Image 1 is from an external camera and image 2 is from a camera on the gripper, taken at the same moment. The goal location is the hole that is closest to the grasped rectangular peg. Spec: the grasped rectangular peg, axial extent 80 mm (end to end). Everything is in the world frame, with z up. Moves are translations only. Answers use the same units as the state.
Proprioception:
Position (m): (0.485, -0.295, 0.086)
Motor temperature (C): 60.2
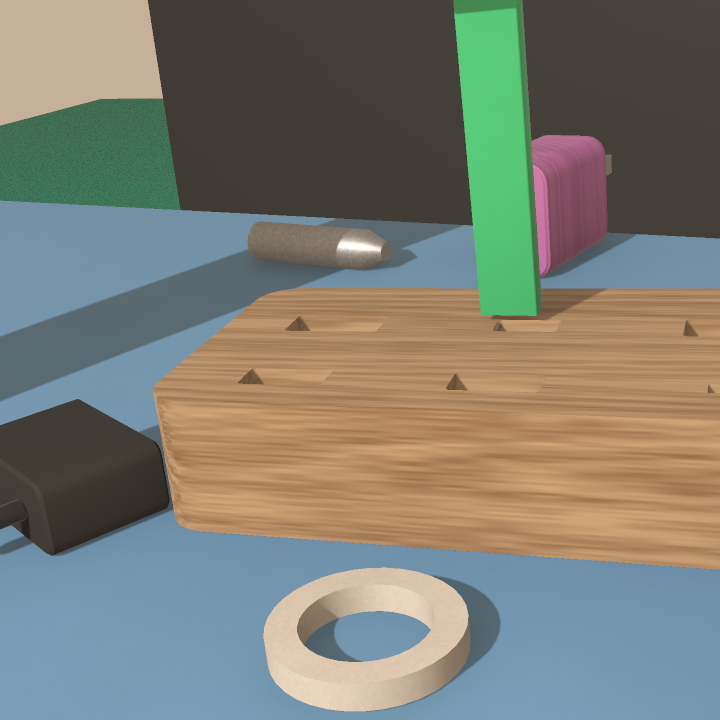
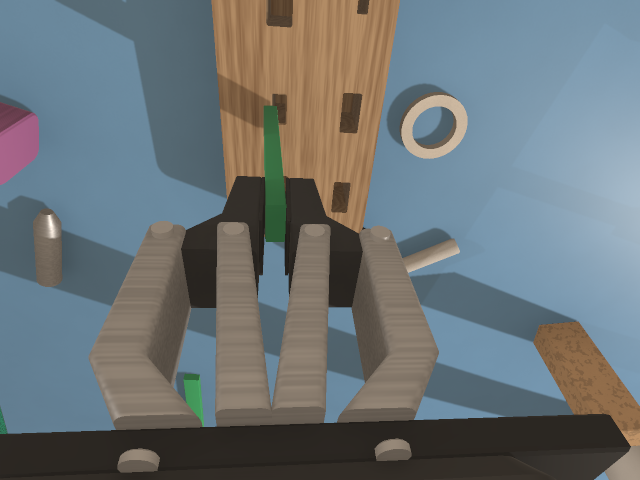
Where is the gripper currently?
(0.485, -0.295, 0.086)
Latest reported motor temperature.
60.2 C
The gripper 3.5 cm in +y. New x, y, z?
(0.485, -0.260, 0.086)
